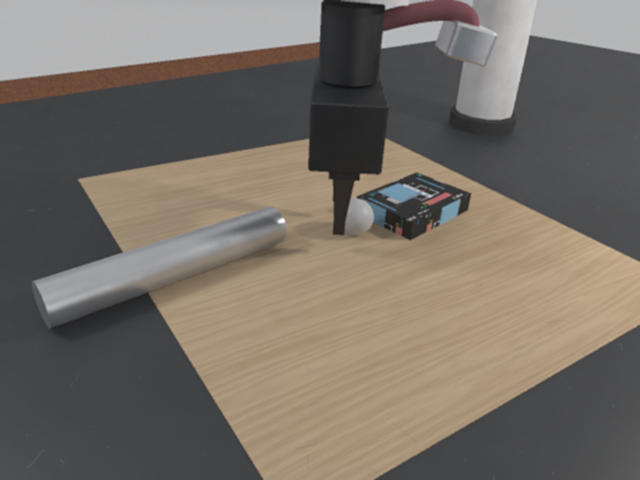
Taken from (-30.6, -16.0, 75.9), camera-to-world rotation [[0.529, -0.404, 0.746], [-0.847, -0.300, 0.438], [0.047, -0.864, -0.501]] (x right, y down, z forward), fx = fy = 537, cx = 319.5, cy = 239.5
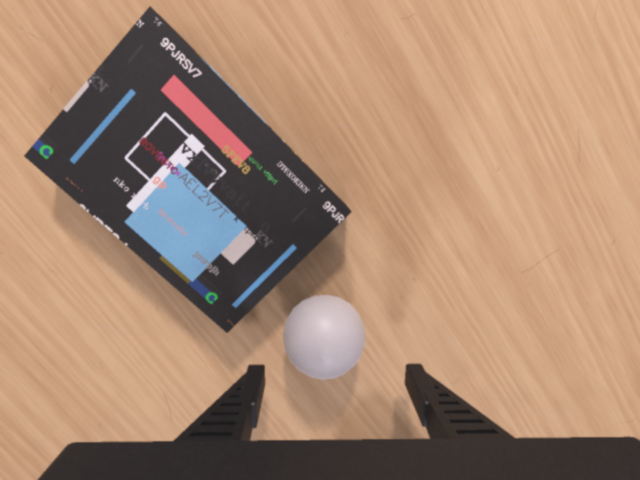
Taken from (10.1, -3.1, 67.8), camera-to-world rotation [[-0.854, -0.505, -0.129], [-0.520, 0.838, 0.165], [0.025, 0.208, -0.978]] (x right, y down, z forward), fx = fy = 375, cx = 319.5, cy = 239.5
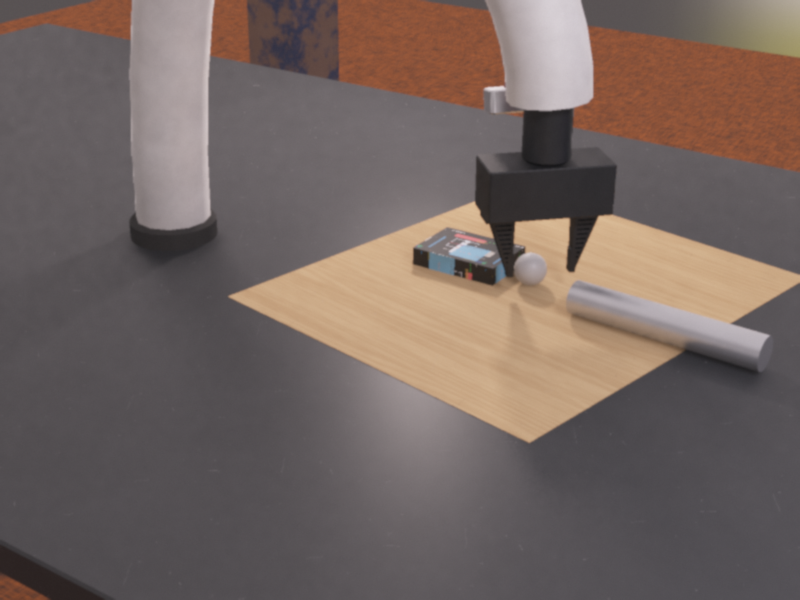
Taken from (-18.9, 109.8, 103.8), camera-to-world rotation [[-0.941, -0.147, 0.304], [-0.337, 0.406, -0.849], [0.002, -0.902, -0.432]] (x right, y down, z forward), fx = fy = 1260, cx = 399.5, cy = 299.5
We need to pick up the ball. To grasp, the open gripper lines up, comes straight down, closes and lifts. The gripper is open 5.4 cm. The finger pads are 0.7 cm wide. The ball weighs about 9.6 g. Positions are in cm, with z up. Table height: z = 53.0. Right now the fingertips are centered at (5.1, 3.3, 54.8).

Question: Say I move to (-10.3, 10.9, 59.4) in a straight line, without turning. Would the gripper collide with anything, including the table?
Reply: No.
